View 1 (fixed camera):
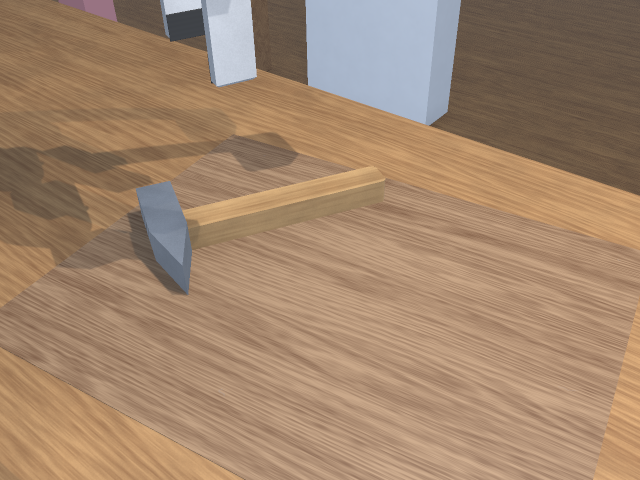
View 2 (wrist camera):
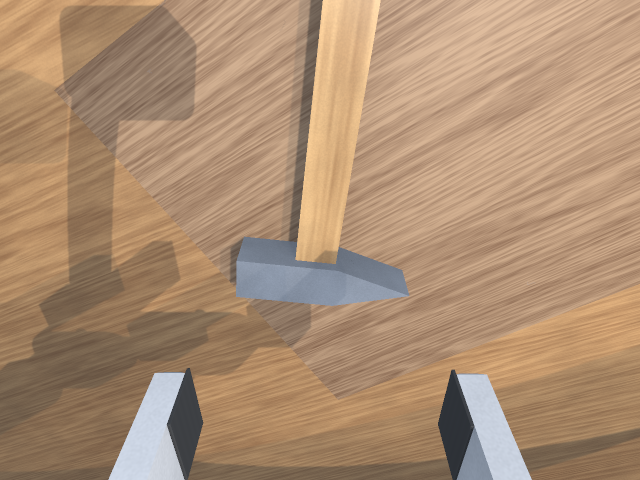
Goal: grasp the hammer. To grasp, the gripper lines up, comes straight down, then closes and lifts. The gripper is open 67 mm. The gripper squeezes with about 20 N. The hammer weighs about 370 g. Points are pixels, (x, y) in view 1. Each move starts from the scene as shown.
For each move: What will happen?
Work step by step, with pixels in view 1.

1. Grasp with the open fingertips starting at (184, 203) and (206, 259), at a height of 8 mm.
Way in: a finger hits the hammer at (165, 187).
Answer: A finger hits the hammer on the way in.

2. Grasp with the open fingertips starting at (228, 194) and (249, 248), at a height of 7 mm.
Way in: clear.
The fingers overlap it by 12 mm from their tips.
Width at the pads: 22 mm
Once gripped, the pads press on it head-on.
Weight: about 370 g
Center of mass: (178, 226), 41 mm horizontally from the middle of where it's gripped
The pads can hold that.
Answer: It's held firmly, and lifts cleanly.

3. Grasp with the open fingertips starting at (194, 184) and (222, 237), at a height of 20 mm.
Way in: clear.
Between the pads: nothing. They close 2 mm short of it.
Answer: The fingers miss it, and close on air.

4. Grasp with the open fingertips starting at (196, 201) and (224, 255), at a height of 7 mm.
Way in: clear.
The fingers overlap it by 11 mm from their tips.
Width at the pads: 21 mm
Once gripped, the pads press on it head-on.
Weight: about 370 g
Center of mass: (178, 226), 20 mm horizontally from the middle of where it's gripped
The pads can hold that.
Answer: It's held firmly, and lifts cleanly.

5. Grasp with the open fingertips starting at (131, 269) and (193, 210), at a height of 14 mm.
Way in: a finger hits the hammer at (206, 208).
Answer: A finger hits the hammer on the way in.
